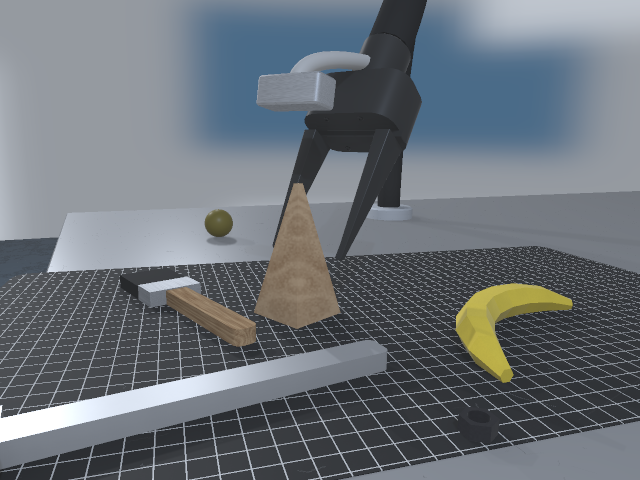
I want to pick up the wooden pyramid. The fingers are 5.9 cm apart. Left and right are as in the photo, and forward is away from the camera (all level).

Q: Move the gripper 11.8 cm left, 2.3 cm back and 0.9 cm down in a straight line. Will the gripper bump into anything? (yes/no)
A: yes
